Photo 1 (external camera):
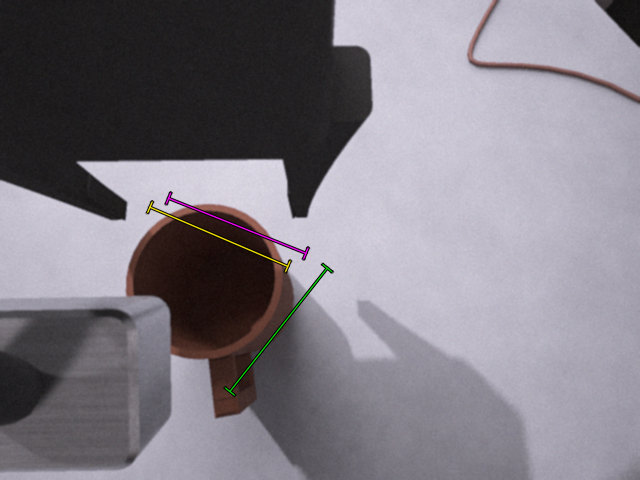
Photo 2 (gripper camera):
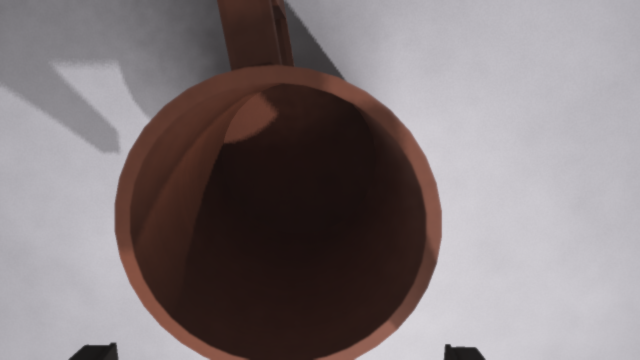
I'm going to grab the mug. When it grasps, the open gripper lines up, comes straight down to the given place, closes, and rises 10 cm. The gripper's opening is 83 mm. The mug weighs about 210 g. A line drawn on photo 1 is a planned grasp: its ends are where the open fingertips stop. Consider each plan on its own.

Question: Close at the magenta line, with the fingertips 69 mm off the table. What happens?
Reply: A finger catches its edge, and pushes it aside.

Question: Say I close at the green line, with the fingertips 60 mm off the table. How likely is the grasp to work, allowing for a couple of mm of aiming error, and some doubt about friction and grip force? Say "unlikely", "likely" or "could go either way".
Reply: unlikely
